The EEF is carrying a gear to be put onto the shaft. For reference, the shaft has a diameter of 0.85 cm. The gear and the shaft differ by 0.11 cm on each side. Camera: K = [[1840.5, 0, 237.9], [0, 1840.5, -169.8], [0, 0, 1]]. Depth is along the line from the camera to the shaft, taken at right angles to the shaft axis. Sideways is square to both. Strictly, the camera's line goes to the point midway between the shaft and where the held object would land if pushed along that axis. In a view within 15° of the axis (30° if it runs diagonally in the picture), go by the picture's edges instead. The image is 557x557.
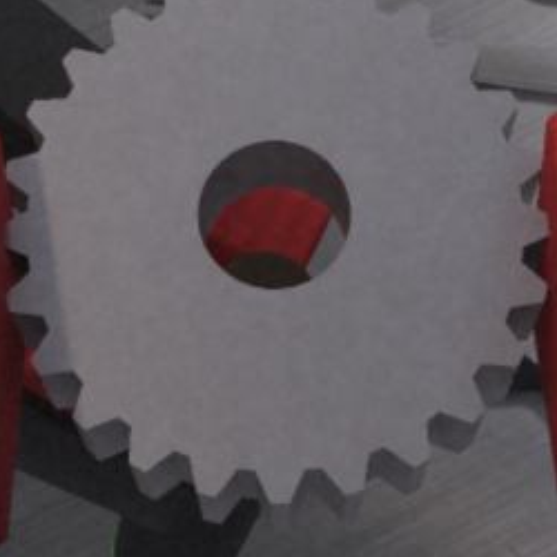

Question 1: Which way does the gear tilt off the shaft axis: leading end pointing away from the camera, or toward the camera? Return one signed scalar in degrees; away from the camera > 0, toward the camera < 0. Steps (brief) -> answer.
Leading end at [275, 256]
10 mm back along its center line: [274, 214]
If it were straight, that would be at [293, 207]
The difference has a component of 13.1 px toward the camera
At about 13.42 px/mm, that's 13.1 / 13.42 = 1.0 mm
Its rear end leans asin(1.0 / 10) = 6° that way, so its leading end points away from the camera
=> 6

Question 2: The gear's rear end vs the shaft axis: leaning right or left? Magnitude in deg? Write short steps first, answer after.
Leading end at [275, 256]
10 mm back along its center line: [274, 214]
If it were straight, that would be at [293, 207]
The difference has a component of 15.9 px left
At about 14.37 px/mm, that's 15.9 / 14.37 = 1.1 mm
Its rear end leans asin(1.1 / 10) = 6° that way, so its leading end points right
=> Left, 6°

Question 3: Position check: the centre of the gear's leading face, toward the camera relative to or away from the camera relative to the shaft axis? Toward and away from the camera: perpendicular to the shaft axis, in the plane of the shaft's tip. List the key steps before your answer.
Leading end at [275, 256], shaft at [265, 304]
Gap along the axis ≈ 6.8 mm
Pushed straight on, it lands at [264, 286]
Its miss has a component of 16.2 px away from the camera
Scale that way ≈ 12.46 px/mm
Offset = 16.2 / 12.46 = 1.3 mm
=> Away

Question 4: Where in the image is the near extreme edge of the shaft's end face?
[247, 355]

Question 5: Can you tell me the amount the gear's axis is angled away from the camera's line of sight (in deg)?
17°

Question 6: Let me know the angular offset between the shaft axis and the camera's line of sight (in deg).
20°

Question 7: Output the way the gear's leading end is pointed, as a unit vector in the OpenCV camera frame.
[0.03, 0.50, 0.87]

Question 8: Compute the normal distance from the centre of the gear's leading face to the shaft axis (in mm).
1.4 mm
